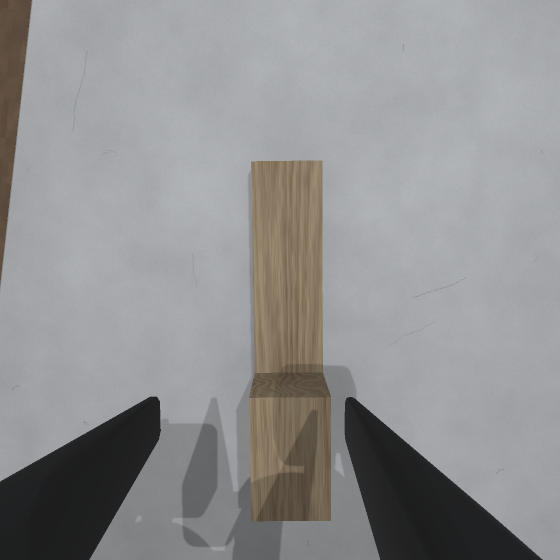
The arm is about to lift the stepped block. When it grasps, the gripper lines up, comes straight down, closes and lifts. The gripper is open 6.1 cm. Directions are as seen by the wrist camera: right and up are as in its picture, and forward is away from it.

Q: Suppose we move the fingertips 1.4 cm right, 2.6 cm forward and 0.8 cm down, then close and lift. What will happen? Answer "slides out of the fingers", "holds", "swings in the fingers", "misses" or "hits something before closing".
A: misses
